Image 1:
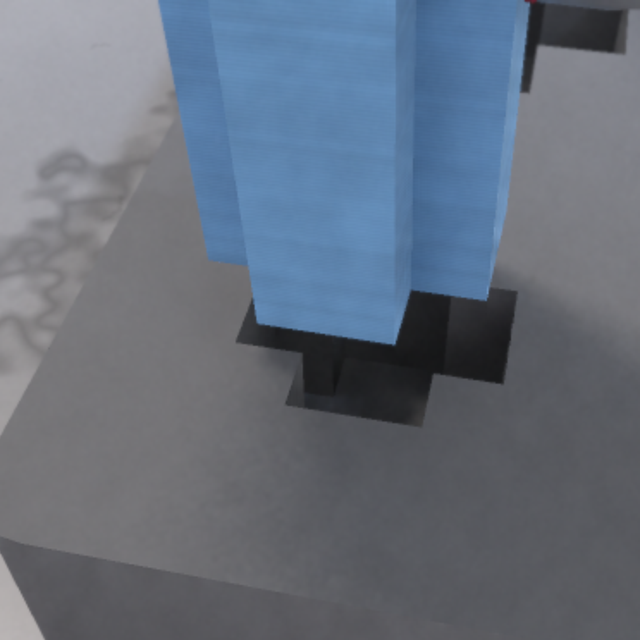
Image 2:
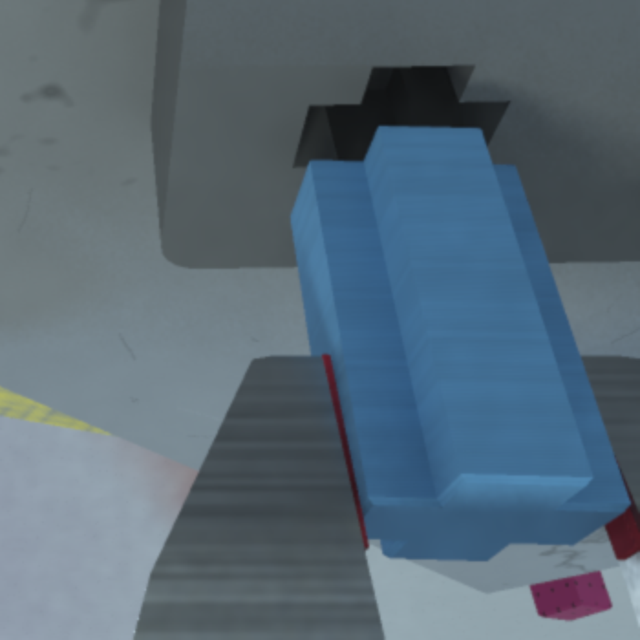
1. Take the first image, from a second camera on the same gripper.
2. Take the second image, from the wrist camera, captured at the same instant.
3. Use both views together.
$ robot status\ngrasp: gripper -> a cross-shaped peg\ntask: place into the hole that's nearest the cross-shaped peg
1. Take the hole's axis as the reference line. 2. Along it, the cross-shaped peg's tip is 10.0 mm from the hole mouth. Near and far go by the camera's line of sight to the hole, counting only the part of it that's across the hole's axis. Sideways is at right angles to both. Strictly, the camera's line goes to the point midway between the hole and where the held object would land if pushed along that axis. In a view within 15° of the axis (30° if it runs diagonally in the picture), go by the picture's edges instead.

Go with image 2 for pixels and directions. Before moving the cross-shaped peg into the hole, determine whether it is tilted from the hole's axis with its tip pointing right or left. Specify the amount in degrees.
Right, 2.0°

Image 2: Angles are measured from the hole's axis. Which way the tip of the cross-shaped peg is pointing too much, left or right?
It points too much to the right.

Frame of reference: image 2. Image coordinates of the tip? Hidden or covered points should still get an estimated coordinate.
(397, 188)

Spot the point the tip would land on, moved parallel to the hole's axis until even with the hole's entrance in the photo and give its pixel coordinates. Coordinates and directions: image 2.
(381, 135)

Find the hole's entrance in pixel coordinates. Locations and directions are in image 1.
(379, 316)

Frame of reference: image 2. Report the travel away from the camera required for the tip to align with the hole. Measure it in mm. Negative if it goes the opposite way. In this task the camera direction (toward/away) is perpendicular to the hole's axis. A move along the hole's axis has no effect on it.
1

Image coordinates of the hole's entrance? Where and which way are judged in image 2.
(396, 135)

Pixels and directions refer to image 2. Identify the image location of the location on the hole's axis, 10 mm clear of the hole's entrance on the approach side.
(413, 189)

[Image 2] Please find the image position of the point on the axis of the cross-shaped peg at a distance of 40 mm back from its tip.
(463, 465)

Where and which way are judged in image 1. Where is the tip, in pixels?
(359, 240)

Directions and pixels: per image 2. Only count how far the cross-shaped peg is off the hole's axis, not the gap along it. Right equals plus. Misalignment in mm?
-2 mm

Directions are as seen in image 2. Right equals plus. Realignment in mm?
2 mm

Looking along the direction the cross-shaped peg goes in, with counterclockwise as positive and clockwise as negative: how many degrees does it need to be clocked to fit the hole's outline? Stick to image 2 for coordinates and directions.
1.7°

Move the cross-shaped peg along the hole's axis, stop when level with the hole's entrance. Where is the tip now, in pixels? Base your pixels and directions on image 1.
(359, 311)

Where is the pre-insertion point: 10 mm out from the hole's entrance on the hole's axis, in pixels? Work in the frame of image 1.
(381, 245)

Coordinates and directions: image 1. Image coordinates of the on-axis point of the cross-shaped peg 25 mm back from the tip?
(351, 5)

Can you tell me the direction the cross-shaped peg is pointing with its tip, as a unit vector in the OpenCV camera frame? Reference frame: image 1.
[0.03, 0.63, 0.78]

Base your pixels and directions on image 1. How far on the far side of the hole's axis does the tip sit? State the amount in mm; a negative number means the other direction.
1

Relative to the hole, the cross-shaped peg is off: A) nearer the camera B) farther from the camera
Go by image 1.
B

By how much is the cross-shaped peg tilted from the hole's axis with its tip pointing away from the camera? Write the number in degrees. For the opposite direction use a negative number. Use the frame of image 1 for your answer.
0.8

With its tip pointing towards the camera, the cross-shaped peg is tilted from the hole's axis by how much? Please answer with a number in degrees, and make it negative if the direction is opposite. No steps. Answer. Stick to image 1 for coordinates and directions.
-0.8

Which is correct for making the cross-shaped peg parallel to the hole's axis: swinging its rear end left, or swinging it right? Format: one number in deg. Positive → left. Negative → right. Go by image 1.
-1.9

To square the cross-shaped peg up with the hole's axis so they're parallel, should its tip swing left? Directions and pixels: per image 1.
Yes
